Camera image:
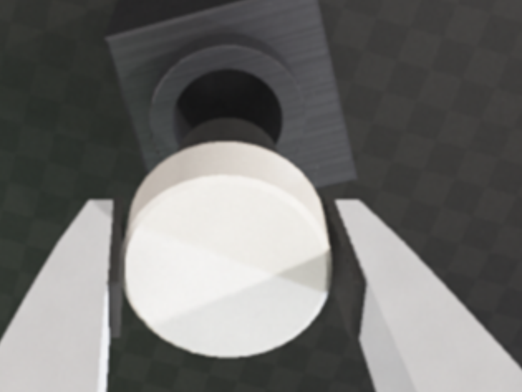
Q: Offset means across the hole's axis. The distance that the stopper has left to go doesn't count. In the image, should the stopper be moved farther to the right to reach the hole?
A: Yes
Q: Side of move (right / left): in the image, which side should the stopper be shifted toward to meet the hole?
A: Right
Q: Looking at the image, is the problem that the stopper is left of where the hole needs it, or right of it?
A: It's left of it.
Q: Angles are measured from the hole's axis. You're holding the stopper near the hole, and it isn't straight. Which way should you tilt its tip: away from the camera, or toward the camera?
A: away
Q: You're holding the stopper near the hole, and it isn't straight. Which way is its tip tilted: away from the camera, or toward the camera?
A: toward
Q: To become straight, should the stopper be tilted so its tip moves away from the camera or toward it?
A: It should be tilted so its tip moves away from the camera.
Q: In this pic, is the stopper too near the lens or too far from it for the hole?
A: Too far
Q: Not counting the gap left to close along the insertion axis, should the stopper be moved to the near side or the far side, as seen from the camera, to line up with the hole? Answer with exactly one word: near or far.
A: near
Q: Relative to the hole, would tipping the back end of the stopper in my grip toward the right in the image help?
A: Yes
